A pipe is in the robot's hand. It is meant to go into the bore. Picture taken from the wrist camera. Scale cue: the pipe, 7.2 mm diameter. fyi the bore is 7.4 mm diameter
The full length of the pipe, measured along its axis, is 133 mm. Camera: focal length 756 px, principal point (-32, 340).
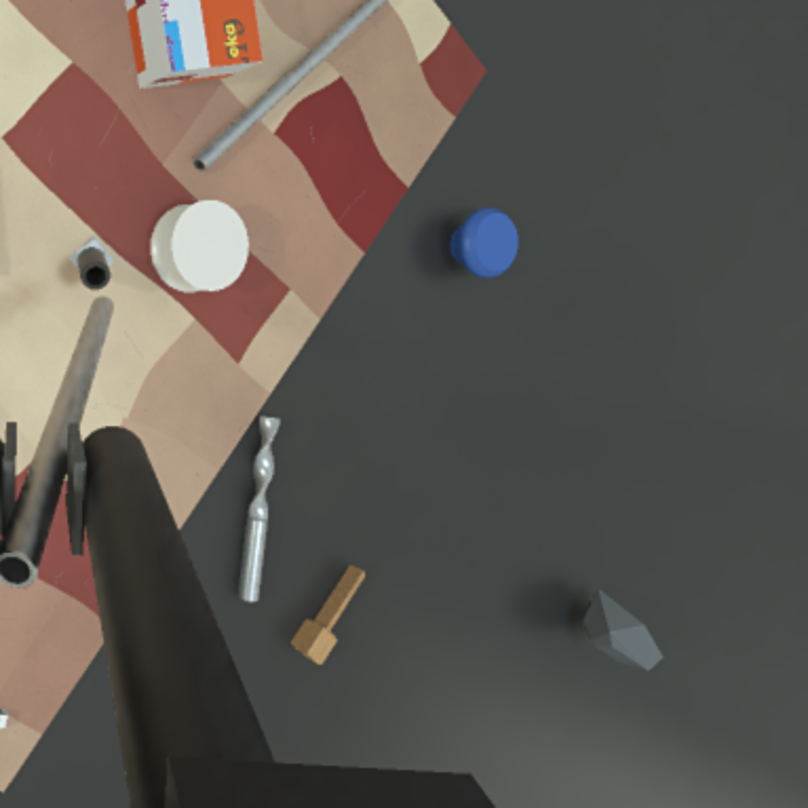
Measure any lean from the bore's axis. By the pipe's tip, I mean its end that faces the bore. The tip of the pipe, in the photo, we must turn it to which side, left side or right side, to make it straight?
left
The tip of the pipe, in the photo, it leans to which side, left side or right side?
right
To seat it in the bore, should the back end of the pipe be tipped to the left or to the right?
right
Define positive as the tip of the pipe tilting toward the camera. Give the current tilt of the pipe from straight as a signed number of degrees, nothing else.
-4
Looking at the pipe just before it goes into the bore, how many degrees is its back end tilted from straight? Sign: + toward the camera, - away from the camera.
+4°
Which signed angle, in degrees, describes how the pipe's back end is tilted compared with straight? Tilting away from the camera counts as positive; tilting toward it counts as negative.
-4°
